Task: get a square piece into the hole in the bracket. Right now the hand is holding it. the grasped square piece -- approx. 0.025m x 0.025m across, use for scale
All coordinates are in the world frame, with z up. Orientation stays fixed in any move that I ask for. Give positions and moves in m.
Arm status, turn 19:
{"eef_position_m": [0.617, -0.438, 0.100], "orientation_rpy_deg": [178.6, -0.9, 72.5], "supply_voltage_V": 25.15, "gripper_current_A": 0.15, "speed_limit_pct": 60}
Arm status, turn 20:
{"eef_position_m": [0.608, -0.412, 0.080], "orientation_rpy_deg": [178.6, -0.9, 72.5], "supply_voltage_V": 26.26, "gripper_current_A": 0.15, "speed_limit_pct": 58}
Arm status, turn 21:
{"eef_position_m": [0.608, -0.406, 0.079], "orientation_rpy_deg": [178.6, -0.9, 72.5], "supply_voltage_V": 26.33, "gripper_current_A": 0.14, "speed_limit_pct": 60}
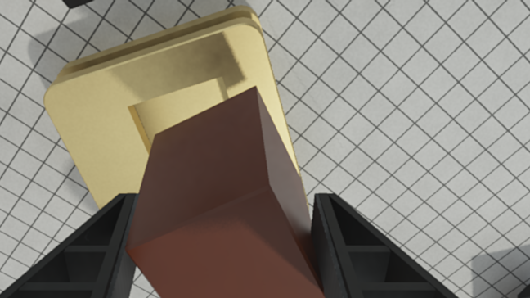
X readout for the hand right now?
0.608
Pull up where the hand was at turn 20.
[0.608, -0.412, 0.080]
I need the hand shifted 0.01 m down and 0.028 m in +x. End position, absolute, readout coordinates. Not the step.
[0.636, -0.406, 0.069]
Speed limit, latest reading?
60%
